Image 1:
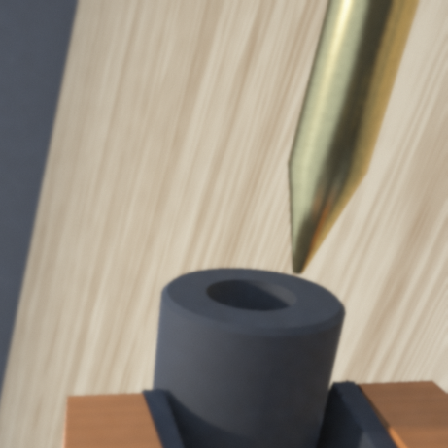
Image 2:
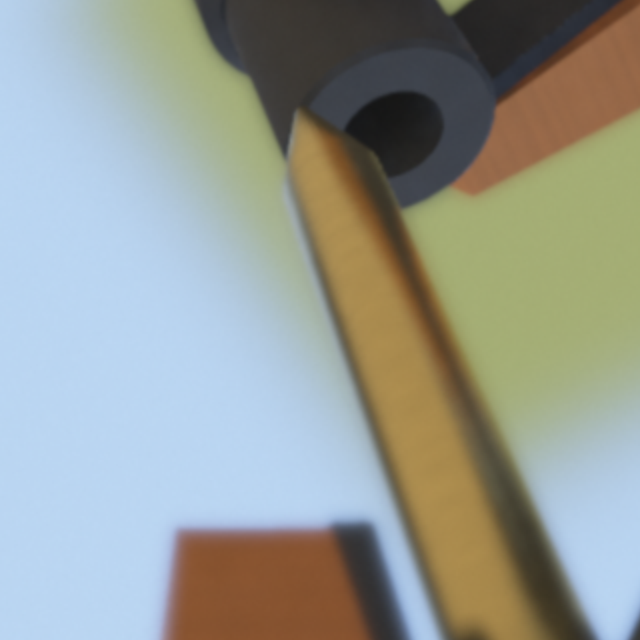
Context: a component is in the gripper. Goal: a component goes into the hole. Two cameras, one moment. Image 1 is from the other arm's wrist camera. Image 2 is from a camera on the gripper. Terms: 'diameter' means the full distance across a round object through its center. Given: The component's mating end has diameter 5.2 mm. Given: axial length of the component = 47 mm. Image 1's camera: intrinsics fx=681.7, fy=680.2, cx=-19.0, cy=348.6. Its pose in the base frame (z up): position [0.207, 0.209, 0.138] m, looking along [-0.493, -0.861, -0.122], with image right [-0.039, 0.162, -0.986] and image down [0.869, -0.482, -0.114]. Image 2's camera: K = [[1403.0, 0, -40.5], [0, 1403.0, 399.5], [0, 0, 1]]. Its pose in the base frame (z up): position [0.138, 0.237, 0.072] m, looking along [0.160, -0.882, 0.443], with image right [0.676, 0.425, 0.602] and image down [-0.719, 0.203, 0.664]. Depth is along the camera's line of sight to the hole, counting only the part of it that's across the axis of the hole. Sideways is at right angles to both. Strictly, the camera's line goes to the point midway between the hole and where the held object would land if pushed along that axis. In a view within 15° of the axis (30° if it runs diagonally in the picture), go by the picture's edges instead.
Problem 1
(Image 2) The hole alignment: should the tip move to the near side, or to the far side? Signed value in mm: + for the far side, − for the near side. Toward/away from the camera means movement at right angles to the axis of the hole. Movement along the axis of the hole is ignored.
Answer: 5

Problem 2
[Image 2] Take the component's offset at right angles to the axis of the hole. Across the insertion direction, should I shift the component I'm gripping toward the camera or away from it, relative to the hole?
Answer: I should shift it away from the camera.

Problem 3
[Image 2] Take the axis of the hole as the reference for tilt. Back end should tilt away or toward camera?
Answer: away

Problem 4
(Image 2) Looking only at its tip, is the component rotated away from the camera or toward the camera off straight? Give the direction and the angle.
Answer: Away from the camera, 5°

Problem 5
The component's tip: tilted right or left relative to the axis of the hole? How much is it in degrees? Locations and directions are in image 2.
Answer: right, 1°
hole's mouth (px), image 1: [250, 294]
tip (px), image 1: [297, 272]
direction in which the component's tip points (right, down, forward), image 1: [-0.07, 0.90, 0.42]
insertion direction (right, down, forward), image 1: [0.03, 0.90, 0.44]
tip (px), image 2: [302, 112]
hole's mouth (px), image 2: [391, 136]
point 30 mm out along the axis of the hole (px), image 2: [599, 525]
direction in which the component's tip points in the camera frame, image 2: [-0.01, -0.64, 0.77]
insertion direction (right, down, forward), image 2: [-0.07, -0.69, 0.72]
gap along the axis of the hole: 0 mm
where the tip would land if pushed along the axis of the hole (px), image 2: [301, 110]
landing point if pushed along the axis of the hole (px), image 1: [297, 274]

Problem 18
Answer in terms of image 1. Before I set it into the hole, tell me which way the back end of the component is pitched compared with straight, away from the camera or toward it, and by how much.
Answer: Away from the camera by 3°

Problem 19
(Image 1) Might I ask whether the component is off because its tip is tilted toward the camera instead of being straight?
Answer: Yes
